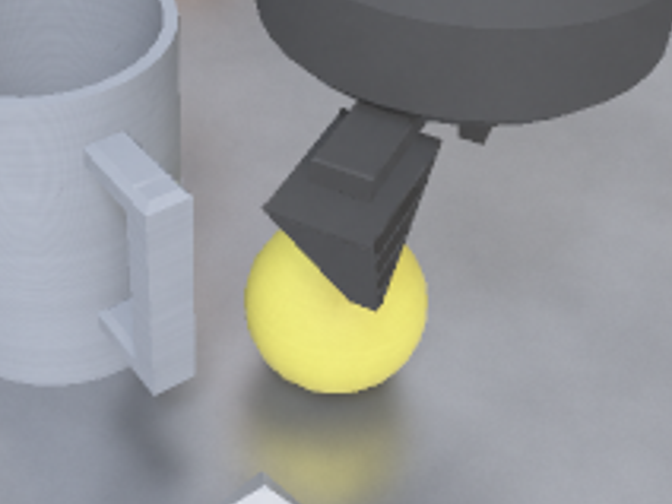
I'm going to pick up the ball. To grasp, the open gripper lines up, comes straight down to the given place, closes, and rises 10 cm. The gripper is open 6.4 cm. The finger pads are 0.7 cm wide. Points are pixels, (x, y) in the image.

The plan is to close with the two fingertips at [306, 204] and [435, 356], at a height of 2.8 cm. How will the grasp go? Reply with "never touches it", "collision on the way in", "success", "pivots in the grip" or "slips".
success
